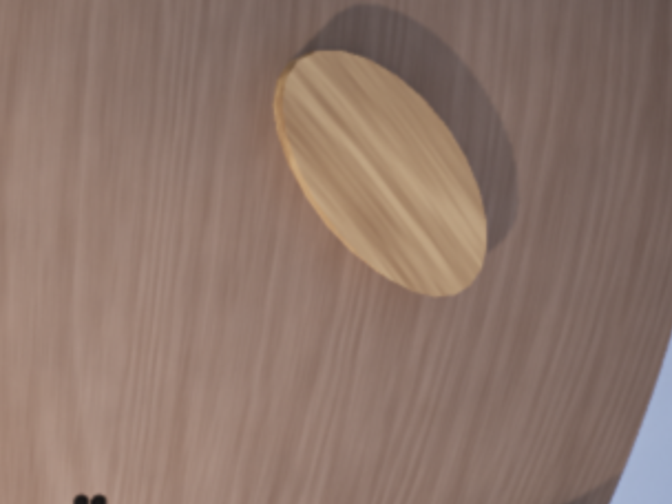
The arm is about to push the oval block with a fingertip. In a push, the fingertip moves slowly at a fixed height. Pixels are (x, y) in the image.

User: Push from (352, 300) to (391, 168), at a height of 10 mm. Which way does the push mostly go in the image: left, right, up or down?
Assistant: up

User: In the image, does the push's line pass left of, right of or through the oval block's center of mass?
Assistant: Through it

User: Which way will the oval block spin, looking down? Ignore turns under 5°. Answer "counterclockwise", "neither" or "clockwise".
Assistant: neither
